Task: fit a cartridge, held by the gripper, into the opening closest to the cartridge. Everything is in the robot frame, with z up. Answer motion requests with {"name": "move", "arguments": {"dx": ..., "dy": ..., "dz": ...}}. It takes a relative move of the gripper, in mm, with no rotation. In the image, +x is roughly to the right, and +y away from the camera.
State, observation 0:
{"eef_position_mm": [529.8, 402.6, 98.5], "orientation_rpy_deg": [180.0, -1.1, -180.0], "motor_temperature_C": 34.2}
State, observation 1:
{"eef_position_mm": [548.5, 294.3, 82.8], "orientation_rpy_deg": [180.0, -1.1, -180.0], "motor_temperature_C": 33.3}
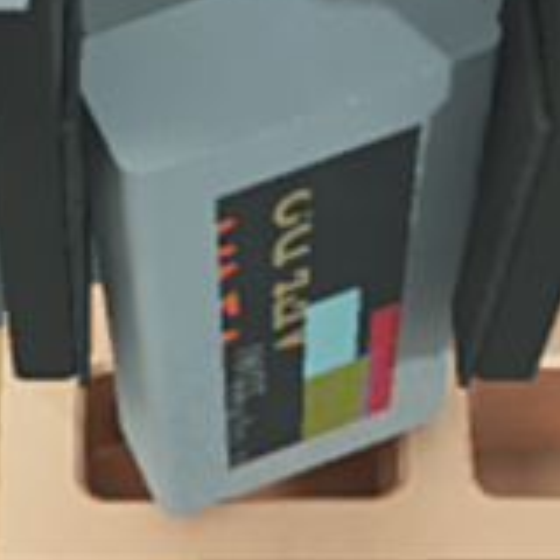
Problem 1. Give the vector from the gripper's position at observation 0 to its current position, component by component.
[18.7, -108.3, -15.7]

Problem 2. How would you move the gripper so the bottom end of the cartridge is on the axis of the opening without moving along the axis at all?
{"name": "move", "arguments": {"dx": -3.6, "dy": -0.8, "dz": 0.0}}

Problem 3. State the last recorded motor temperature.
33.3 C
